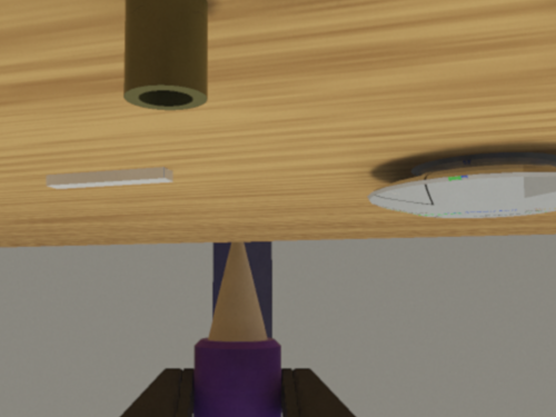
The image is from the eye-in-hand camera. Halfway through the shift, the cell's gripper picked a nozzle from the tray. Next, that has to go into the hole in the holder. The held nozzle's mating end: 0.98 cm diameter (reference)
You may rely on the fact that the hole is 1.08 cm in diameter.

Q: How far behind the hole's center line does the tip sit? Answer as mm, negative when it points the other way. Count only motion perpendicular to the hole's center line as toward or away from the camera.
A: -16.7
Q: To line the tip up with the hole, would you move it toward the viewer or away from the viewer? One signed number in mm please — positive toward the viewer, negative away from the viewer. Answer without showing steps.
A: -16.7
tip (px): [237, 242]
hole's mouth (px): [165, 98]
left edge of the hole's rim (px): [138, 98]
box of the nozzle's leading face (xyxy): [231, 241, 243, 242]
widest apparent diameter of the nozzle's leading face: 12 px
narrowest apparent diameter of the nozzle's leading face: 1 px
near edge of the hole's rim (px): [164, 90]
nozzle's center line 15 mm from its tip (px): [237, 332]
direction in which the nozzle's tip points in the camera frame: [0.00, -1.00, 0.10]
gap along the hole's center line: 29.5 mm
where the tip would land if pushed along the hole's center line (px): [237, 70]
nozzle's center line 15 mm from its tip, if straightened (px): [237, 332]
